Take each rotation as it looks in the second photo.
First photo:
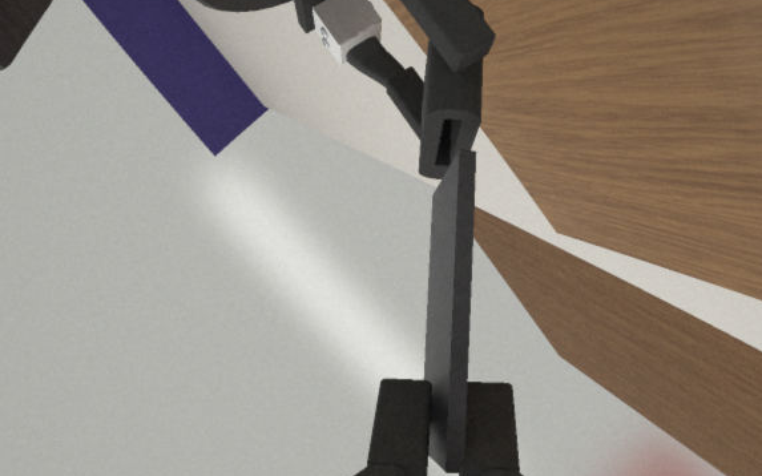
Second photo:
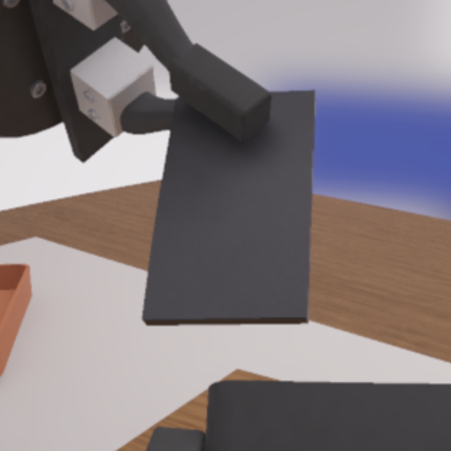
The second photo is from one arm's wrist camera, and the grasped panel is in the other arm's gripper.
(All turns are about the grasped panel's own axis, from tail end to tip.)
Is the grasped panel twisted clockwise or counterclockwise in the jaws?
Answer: counterclockwise

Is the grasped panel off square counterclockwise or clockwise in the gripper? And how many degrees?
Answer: counterclockwise, 10°
